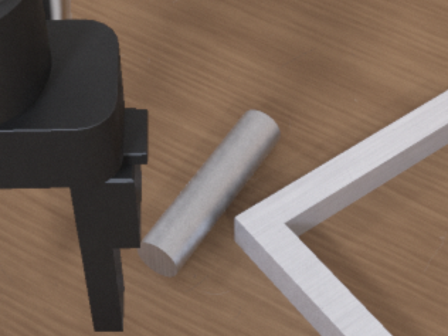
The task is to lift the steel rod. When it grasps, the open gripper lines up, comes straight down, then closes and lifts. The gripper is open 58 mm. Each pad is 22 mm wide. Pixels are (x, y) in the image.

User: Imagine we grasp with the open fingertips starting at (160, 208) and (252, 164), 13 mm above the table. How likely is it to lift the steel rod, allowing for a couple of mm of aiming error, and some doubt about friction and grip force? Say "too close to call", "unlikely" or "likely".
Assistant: unlikely
